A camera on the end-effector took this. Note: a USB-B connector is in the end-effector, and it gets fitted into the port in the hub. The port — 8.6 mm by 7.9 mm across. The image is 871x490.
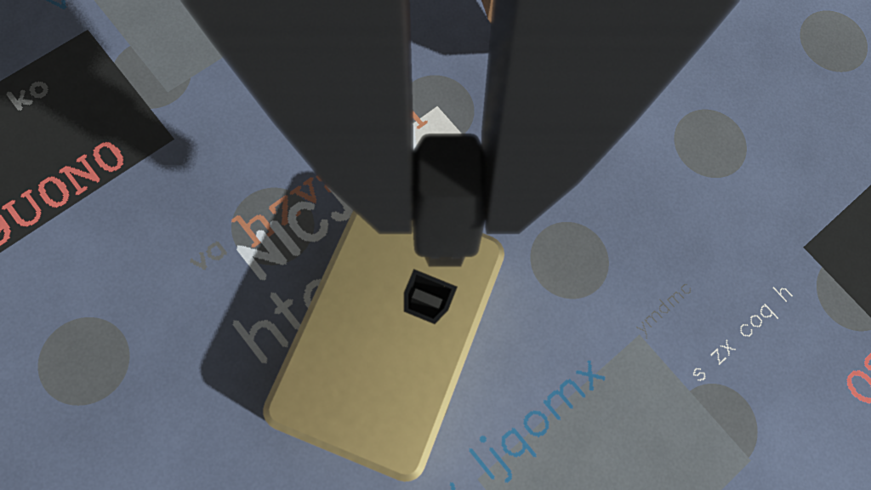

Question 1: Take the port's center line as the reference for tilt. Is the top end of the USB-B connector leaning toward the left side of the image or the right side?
Left side
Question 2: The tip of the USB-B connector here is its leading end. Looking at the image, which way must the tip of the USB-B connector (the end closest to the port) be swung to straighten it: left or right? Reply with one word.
left
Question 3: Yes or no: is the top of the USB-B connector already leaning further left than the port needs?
yes
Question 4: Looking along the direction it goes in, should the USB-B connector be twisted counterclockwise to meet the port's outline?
No.
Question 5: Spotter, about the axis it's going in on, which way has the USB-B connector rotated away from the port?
Counterclockwise
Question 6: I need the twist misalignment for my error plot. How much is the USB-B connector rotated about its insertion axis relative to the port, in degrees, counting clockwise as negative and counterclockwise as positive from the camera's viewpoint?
21.5°
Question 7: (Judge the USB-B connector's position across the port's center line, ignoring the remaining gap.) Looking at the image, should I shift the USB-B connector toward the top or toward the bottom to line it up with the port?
Shift it toward the bottom of the image.
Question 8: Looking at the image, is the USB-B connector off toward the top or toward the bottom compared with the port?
It's off toward the top of the image.
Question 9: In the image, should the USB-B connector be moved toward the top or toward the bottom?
Bottom
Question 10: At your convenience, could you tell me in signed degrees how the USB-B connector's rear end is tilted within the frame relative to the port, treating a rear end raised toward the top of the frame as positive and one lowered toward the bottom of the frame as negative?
+1.6°
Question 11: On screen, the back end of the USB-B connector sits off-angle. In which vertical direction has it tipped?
Up
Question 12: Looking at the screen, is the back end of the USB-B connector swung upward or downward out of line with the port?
upward
